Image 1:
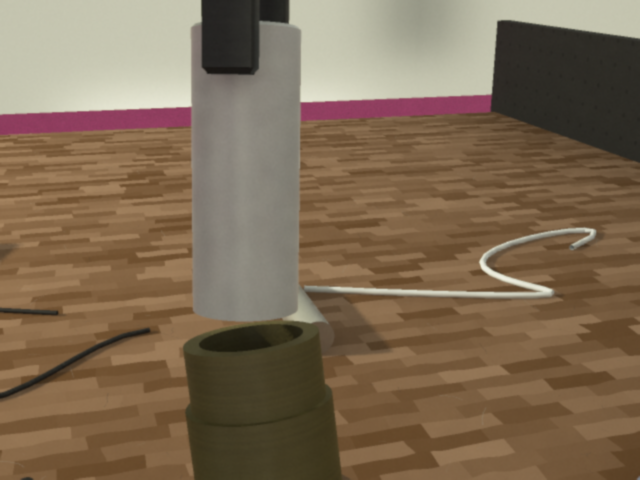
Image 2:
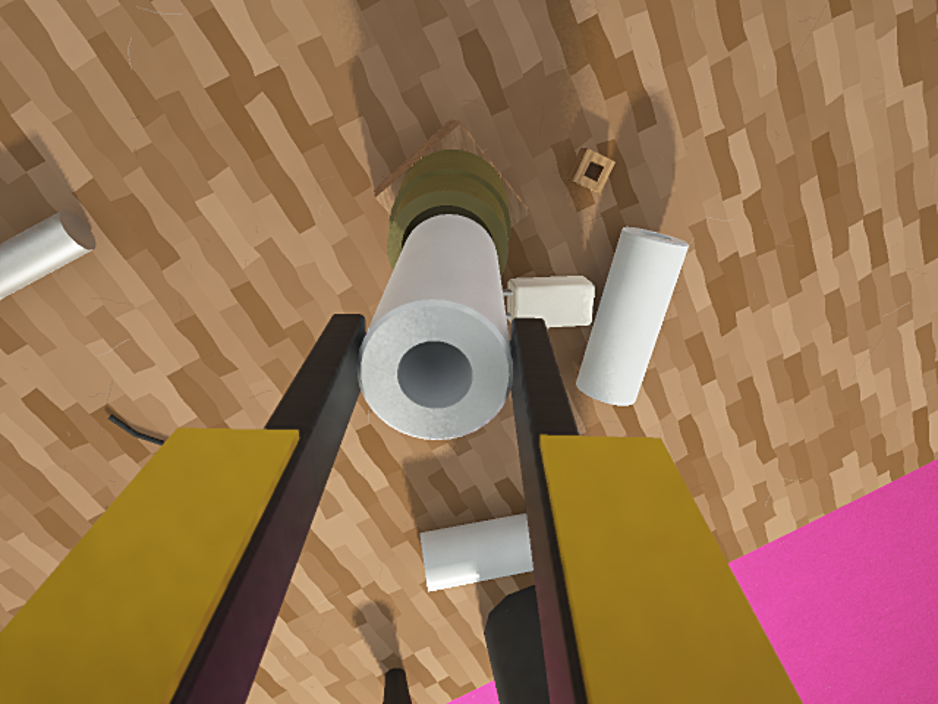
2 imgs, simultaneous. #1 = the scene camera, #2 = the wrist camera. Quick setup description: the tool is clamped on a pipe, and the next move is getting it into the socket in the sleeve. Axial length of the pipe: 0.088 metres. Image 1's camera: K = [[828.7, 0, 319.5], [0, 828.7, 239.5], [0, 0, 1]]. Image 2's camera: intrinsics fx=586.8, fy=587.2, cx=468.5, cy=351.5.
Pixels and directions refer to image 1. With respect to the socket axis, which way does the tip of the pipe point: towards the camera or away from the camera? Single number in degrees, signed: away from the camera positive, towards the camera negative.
2
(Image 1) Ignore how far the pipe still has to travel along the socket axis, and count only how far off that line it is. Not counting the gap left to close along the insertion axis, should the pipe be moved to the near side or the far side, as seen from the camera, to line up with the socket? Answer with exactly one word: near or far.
far
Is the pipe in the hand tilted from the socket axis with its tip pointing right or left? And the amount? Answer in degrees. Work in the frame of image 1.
left, 7°
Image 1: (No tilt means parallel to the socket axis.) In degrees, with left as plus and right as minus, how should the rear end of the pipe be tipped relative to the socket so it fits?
+7°
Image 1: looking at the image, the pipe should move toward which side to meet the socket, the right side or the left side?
the right side
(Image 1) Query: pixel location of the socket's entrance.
[251, 337]
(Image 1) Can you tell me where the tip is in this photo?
[245, 308]
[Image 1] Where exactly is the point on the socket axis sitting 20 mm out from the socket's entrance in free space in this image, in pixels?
[243, 276]
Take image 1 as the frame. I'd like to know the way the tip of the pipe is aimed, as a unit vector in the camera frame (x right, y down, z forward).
[-0.02, 0.99, 0.15]
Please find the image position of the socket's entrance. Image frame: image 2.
[447, 250]
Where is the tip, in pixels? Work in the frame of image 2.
[449, 262]
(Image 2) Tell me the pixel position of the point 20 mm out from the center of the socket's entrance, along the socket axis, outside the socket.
[445, 273]
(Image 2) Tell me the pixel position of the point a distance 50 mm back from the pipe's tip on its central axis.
[443, 312]
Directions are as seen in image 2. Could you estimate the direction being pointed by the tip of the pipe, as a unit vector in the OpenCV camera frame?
[0.01, -0.41, 0.91]
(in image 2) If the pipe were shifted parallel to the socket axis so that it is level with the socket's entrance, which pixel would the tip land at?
[450, 251]
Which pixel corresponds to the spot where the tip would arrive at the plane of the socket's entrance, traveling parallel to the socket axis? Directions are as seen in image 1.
[249, 338]
